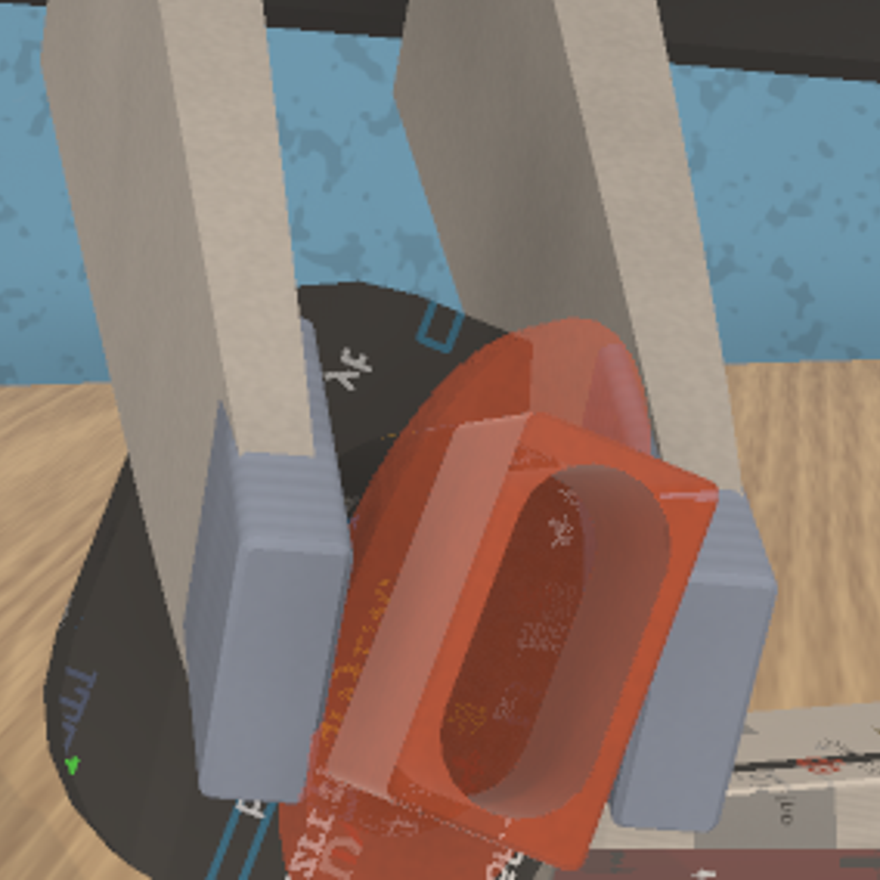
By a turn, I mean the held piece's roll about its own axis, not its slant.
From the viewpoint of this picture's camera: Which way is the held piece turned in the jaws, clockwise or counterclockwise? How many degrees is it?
Clockwise, 17°
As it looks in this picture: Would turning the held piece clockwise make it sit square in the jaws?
No
